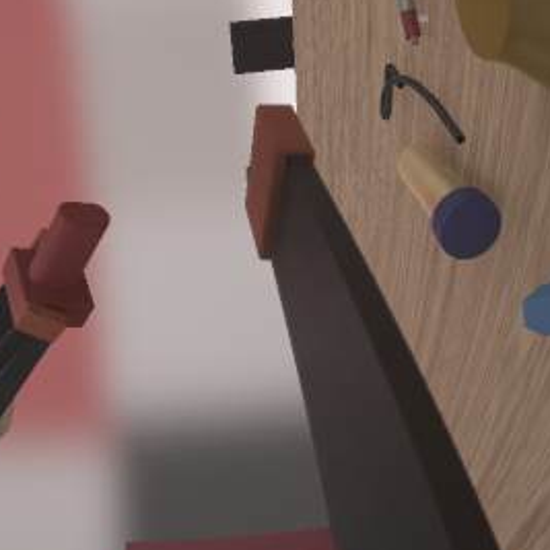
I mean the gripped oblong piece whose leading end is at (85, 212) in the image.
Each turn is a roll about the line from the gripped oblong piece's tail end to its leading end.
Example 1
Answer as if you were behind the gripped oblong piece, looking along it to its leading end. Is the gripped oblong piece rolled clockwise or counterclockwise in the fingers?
clockwise
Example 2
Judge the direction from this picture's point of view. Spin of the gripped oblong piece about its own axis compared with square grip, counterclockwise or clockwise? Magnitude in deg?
counterclockwise, 21°
